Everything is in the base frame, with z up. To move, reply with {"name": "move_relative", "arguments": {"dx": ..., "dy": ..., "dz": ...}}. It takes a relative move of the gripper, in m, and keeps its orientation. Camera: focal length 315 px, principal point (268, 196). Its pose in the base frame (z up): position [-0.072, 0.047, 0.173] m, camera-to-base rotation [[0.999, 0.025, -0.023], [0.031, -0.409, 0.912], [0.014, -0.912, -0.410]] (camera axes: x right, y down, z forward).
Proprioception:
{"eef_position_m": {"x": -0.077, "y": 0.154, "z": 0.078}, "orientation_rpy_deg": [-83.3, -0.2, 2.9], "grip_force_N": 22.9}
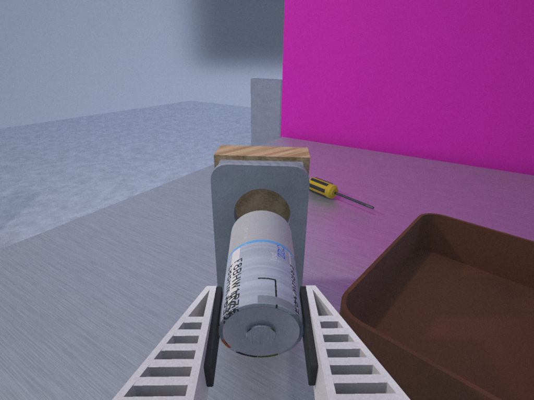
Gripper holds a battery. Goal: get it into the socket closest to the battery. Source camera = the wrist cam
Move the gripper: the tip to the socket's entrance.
{"name": "move_relative", "arguments": {"dx": 0.000, "dy": 0.018, "dz": 0.003}}
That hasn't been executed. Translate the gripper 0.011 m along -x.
{"name": "move_relative", "arguments": {"dx": -0.011, "dy": 0.000, "dz": 0.000}}
